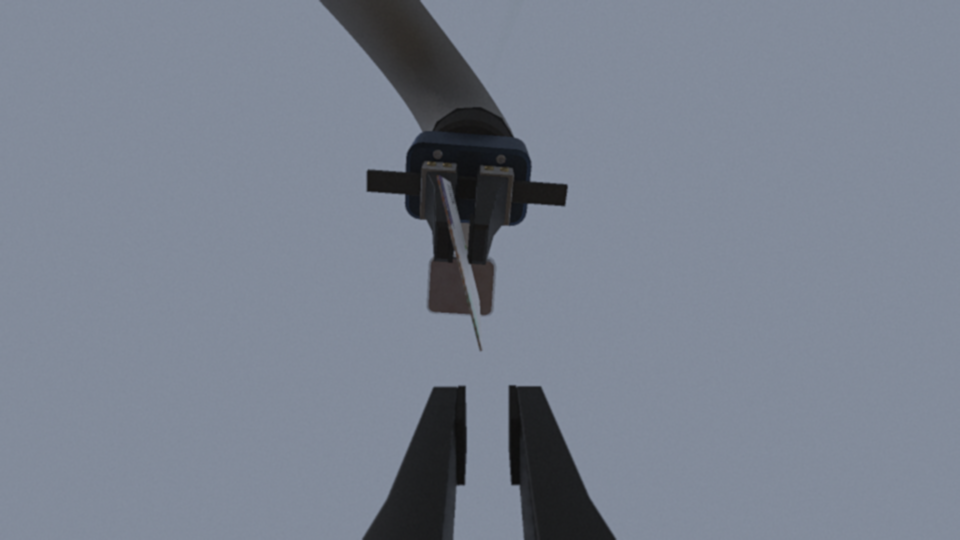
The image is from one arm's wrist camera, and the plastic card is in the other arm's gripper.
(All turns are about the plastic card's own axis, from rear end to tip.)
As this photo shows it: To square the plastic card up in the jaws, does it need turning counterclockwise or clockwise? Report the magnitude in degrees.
18° clockwise
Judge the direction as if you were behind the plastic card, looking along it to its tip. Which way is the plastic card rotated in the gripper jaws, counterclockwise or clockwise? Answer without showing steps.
clockwise
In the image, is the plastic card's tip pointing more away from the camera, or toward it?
toward
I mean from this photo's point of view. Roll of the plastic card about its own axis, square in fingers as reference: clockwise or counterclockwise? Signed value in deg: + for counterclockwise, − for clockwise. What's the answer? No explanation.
18
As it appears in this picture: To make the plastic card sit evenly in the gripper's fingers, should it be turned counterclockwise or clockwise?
clockwise
